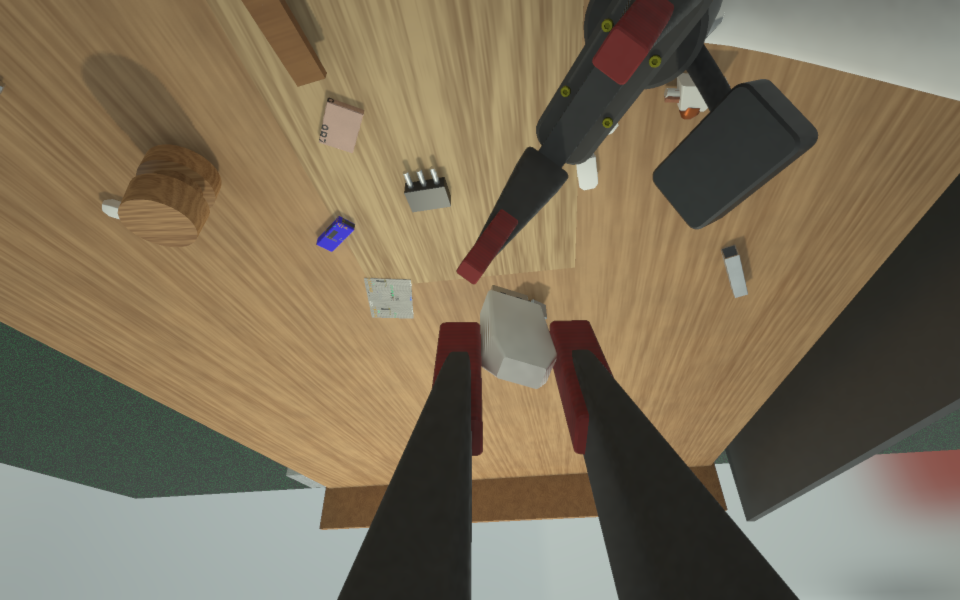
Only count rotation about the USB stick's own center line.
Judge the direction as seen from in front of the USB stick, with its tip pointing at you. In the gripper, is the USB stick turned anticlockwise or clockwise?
anticlockwise
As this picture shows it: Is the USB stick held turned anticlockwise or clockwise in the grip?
clockwise
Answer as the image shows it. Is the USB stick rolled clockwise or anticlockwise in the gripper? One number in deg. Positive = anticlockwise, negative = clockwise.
-19
